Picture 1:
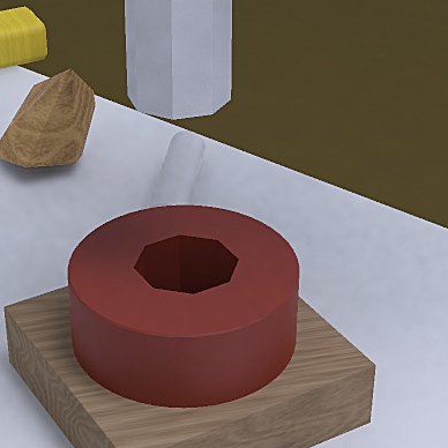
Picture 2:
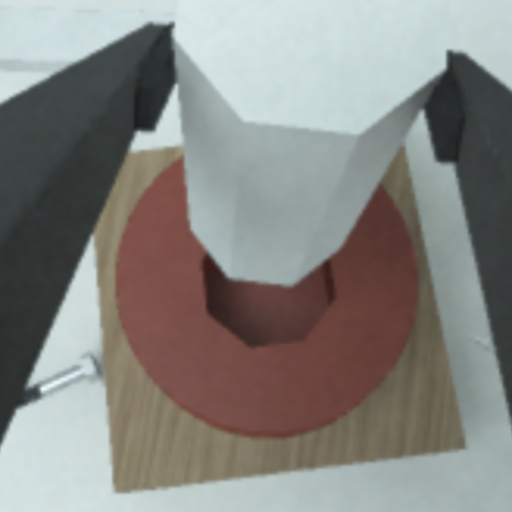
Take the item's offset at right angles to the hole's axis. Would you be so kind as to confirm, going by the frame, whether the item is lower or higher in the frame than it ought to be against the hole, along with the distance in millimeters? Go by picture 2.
Higher, 2 mm
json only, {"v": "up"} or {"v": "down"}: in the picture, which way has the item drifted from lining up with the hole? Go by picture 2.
{"v": "up"}
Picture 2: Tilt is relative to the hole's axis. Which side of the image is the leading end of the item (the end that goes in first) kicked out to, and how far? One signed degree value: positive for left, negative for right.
3°
